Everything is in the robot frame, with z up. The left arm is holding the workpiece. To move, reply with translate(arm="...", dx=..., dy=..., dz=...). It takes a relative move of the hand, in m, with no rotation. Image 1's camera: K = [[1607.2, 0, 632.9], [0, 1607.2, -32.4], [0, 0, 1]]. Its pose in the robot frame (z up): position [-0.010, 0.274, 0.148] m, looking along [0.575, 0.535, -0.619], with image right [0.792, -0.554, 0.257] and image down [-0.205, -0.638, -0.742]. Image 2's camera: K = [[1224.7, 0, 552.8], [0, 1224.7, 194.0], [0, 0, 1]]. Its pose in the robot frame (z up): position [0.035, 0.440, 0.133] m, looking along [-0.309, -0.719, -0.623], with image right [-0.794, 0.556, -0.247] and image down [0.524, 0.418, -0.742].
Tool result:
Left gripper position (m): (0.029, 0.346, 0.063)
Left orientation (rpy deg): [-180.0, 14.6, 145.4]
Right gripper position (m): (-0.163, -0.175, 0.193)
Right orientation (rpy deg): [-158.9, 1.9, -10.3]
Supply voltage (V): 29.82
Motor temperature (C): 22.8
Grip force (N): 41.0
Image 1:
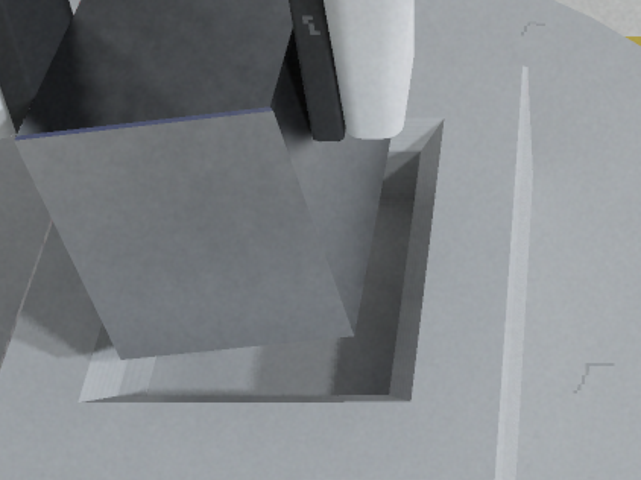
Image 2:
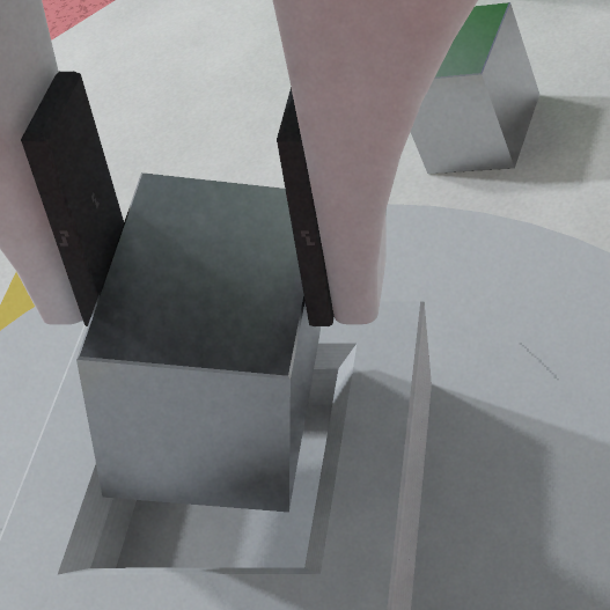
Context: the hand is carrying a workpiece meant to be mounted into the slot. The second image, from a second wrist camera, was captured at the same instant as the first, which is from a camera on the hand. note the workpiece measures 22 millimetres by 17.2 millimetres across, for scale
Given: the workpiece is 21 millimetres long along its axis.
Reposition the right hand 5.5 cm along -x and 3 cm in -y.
translate(arm="right", dx=-0.055, dy=-0.030, dz=0.000)
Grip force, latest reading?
41.0 N
